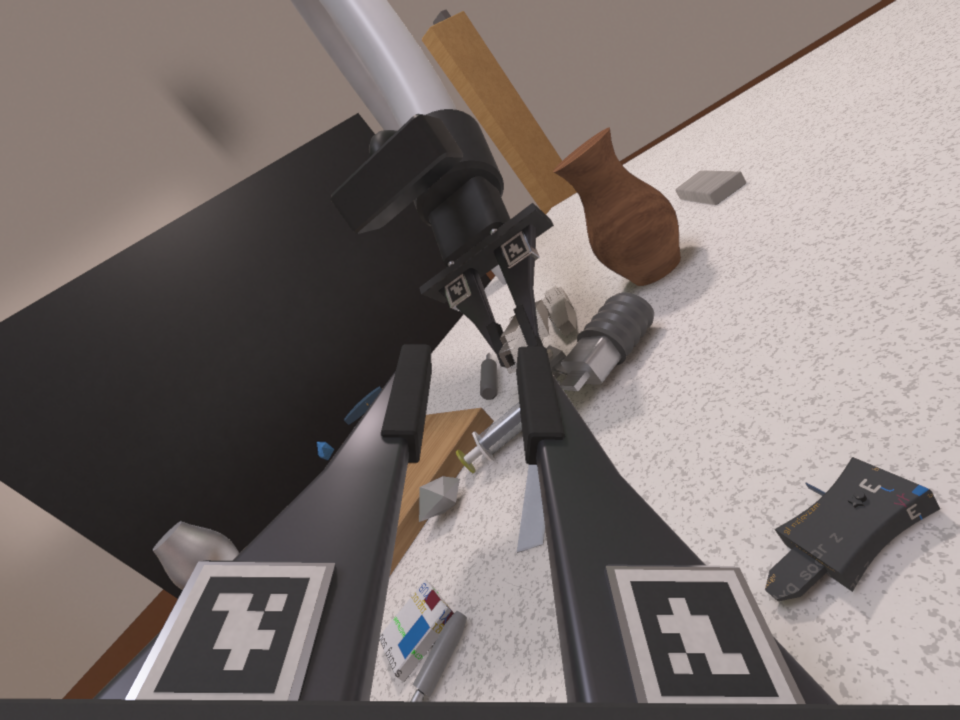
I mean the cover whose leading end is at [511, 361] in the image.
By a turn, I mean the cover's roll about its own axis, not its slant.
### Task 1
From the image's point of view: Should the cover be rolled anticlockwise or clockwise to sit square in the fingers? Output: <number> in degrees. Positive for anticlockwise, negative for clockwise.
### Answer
9
